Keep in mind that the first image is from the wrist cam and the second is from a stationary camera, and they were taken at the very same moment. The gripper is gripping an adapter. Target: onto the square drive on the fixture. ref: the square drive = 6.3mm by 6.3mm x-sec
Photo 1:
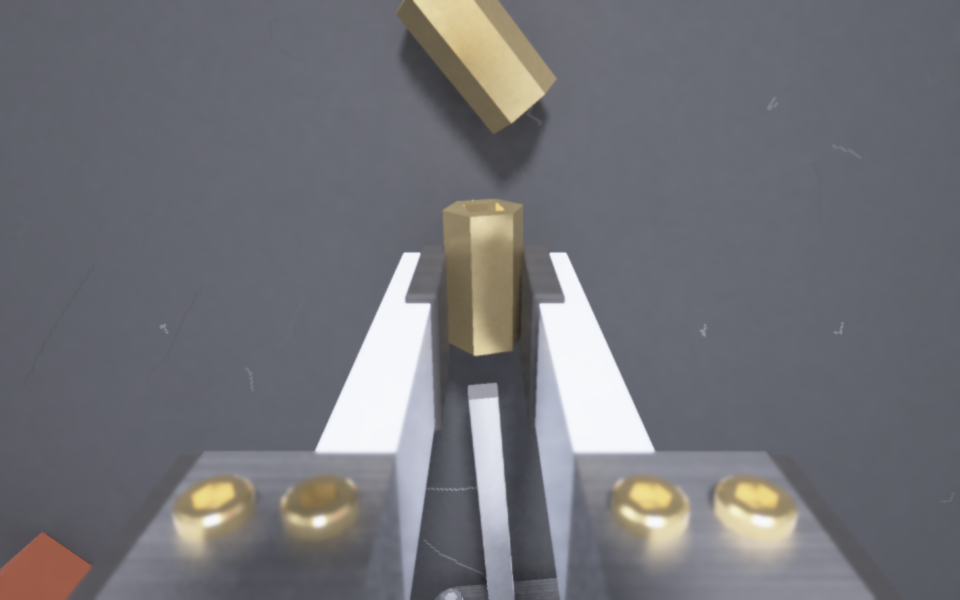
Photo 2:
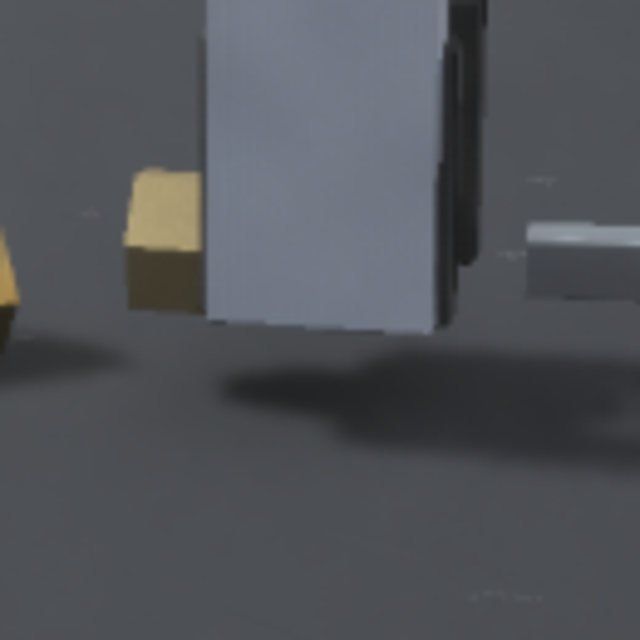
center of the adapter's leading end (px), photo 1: (485, 339)
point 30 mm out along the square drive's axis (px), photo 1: (470, 257)
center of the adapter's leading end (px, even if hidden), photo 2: (412, 258)
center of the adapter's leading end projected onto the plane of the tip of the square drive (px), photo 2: (527, 262)

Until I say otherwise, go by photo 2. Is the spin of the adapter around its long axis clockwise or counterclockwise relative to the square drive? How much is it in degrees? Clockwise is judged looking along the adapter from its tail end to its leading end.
counterclockwise, 11°
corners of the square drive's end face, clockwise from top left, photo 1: (468, 385), (496, 382), (498, 397), (468, 400)
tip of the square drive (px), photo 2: (527, 260)
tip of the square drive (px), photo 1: (482, 391)
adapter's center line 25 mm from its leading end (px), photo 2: (168, 241)
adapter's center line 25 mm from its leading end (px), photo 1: (483, 222)
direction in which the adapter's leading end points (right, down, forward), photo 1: [0.02, 0.93, 0.38]
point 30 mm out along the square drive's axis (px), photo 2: (230, 249)

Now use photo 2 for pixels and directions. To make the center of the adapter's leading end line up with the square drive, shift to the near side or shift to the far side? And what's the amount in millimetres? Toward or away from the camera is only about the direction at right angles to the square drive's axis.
near side, 2 mm

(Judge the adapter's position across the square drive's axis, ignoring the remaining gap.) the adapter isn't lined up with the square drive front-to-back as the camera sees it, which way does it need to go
forward, toward the camera
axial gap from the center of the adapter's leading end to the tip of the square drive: 12 mm
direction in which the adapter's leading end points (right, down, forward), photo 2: [1.00, 0.07, 0.02]

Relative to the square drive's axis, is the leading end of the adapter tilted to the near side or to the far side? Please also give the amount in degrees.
near side, 3°

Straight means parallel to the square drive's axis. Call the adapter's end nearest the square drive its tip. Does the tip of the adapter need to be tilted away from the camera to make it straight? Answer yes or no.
yes
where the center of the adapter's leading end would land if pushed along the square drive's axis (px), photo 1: (490, 388)

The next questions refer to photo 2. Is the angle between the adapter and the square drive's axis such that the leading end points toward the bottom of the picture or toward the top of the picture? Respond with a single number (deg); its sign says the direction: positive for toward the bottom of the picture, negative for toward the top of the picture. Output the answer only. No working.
2

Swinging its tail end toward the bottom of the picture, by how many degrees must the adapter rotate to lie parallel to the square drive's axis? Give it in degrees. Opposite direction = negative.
2

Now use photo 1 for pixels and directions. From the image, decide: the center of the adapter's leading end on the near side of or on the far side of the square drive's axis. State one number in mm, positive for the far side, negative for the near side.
1

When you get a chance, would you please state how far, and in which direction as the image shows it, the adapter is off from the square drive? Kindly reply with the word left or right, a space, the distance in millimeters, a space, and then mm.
right 2 mm

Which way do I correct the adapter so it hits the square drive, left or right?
left
